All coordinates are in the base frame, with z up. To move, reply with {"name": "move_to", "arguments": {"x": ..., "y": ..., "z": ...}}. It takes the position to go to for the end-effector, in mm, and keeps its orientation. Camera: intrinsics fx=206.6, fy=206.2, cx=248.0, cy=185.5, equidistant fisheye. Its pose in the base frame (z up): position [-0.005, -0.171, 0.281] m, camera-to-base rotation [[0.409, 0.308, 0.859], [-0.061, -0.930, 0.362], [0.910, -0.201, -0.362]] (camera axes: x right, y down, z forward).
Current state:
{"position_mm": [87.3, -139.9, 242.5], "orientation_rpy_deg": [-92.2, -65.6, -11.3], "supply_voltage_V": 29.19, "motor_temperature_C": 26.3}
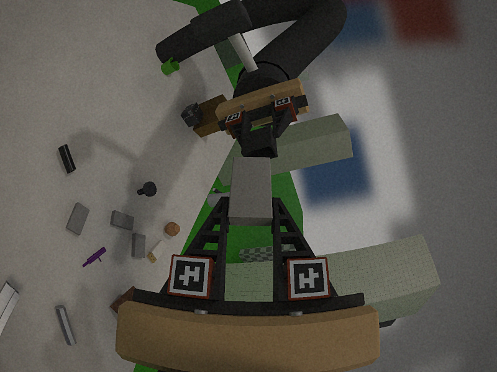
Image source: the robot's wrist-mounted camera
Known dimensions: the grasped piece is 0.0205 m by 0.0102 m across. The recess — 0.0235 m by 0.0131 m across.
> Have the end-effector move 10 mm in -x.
{"name": "move_to", "arguments": {"x": 77.3, "y": -139.9, "z": 242.5}}
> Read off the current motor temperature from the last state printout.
26.3 C
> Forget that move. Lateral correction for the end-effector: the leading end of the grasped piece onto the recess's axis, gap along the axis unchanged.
{"name": "move_to", "arguments": {"x": 120.0, "y": -147.7, "z": 234.4}}
